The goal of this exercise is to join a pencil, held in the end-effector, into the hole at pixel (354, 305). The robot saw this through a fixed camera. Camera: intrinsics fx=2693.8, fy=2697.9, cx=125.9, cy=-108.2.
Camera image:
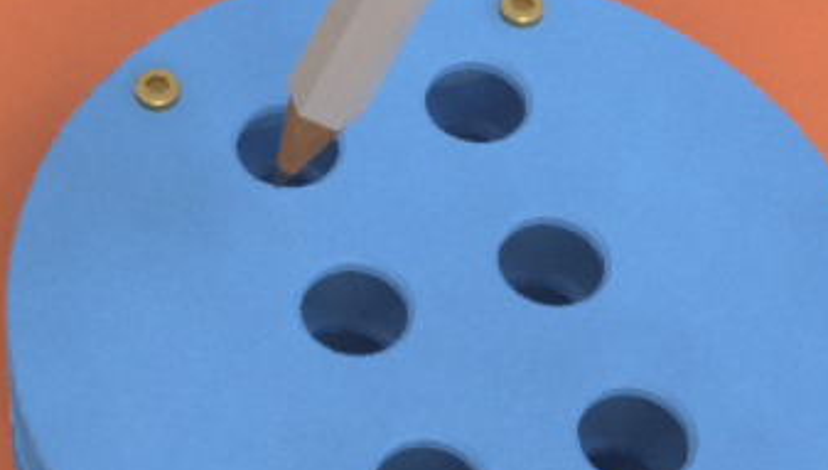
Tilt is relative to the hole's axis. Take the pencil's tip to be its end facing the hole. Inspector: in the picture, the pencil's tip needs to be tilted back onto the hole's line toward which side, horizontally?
Right
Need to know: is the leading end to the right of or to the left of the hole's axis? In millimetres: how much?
12 mm left
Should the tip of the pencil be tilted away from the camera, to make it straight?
Yes
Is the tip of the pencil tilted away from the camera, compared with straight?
No
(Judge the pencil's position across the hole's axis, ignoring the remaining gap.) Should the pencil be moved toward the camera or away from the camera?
toward the camera
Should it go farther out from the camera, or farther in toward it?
Farther in toward the camera, 12 mm.
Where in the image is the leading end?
(276, 185)
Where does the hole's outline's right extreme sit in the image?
(409, 311)
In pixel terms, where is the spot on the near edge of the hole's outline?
(350, 351)
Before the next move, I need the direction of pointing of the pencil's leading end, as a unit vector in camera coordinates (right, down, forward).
[-0.31, 0.69, 0.66]
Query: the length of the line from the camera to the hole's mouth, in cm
35.5 cm
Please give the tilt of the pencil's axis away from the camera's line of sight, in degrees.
45
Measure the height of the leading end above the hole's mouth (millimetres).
8
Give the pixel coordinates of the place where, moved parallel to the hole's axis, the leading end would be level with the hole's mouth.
(273, 221)
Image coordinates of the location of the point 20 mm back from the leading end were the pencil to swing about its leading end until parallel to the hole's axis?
(284, 90)
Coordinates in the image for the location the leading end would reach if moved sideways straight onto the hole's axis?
(359, 270)
